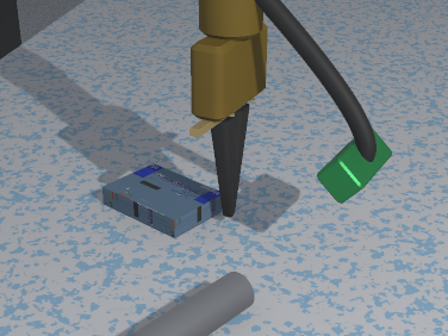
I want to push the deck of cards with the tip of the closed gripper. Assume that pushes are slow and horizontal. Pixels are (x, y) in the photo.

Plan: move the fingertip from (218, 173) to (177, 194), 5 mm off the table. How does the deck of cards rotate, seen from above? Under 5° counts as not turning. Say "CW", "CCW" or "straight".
straight
